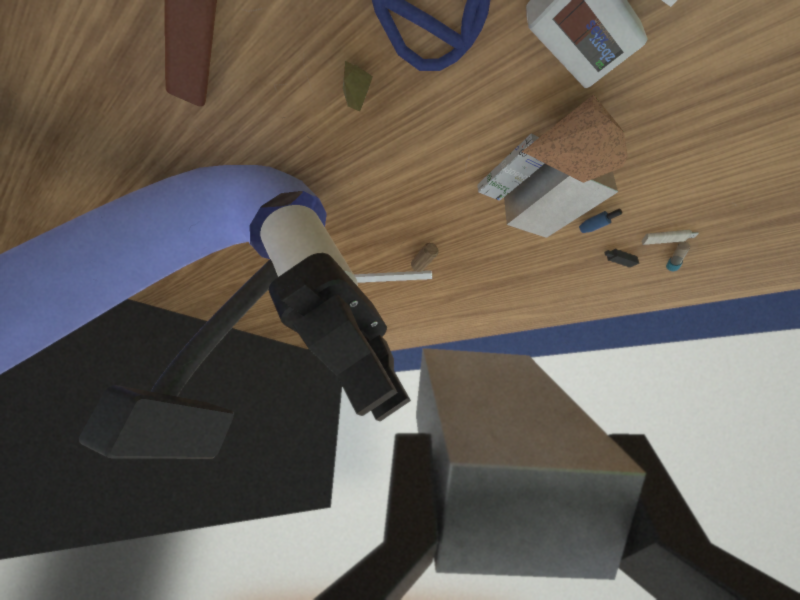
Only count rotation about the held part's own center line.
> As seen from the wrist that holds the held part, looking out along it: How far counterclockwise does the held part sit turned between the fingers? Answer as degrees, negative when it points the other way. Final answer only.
-5
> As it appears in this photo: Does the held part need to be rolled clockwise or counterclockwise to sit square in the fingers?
counterclockwise
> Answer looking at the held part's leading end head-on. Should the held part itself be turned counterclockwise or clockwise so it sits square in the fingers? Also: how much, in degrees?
5° clockwise
